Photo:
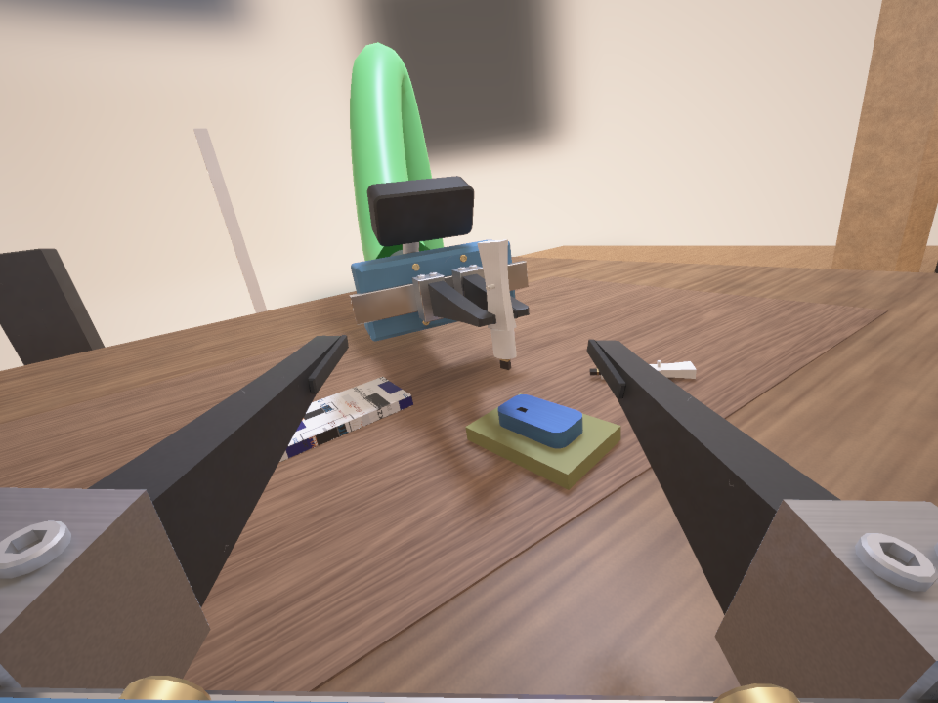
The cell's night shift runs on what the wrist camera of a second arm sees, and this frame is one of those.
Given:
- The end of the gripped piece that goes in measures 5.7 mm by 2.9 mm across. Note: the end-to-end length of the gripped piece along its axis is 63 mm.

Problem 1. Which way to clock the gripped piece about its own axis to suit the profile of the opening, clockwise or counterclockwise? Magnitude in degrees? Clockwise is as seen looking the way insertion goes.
Can't tell exactly from this view: probably between 23 degrees clockwise and 20 degrees counterclockwise. A closer look or another angle would help.
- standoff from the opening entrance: 24.4 mm
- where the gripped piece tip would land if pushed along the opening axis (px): (511, 410)
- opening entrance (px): (522, 409)
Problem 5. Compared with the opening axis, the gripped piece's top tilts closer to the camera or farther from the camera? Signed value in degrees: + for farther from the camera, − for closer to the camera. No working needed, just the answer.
0
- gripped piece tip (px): (506, 368)
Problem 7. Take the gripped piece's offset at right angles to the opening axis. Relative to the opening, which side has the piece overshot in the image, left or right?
Left
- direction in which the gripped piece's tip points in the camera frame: [0.14, 0.93, 0.34]
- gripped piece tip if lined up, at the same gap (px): (518, 367)
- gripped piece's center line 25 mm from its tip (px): (501, 321)
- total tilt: 0 degrees
